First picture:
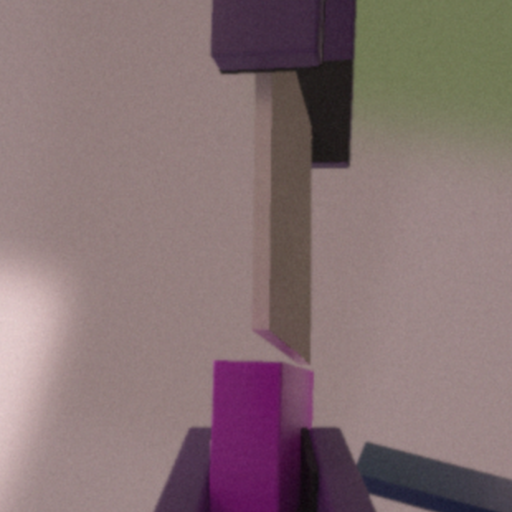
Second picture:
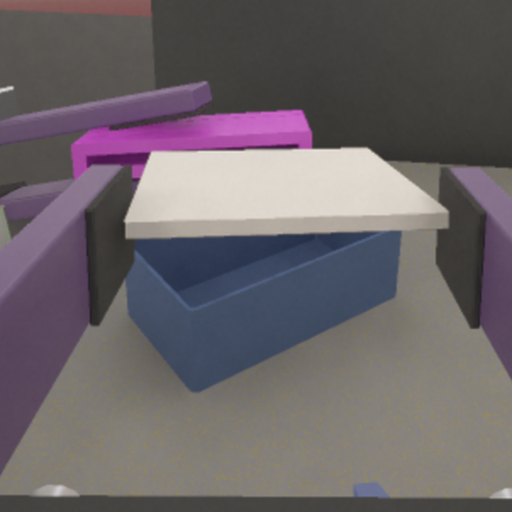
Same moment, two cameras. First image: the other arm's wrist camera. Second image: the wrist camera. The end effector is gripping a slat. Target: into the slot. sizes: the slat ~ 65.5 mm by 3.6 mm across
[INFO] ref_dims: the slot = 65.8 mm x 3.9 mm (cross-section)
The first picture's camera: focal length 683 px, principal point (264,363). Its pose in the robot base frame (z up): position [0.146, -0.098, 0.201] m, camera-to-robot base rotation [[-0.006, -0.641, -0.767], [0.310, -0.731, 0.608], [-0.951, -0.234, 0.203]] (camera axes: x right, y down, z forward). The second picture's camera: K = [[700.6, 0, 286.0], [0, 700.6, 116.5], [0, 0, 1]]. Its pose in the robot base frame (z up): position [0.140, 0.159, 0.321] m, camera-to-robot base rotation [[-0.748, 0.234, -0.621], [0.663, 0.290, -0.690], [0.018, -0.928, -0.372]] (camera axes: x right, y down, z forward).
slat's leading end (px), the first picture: (286,350)
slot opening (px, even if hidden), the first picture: (275,367)
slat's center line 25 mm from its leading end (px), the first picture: (287,253)
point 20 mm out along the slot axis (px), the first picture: (277,276)
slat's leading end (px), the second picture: (261,155)
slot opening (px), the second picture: (193,156)
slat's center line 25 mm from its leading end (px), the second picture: (269,173)
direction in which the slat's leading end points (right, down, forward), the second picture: [-0.12, -0.13, 0.98]
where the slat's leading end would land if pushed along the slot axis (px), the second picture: (261,152)
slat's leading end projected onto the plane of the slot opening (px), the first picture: (286,369)

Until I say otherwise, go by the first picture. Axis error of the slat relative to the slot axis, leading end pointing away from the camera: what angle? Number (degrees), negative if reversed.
-4.5

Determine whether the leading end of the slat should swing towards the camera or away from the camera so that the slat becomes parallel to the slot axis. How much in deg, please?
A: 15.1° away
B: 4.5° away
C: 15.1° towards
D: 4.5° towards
B

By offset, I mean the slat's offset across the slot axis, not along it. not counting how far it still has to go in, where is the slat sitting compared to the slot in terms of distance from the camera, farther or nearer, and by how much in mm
farther, 20.8 mm

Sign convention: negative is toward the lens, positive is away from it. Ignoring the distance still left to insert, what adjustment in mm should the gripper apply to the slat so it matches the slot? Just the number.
-20.8

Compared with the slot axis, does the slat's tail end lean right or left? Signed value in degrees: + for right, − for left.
-1.1

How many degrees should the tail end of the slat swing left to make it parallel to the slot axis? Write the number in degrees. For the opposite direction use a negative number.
-1.1

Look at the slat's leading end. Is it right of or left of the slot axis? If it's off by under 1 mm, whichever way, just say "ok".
right

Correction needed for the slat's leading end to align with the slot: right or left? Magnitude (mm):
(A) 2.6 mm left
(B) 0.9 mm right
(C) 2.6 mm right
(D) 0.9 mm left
A

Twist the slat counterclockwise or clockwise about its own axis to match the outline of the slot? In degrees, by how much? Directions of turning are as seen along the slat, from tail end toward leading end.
3.1° counterclockwise
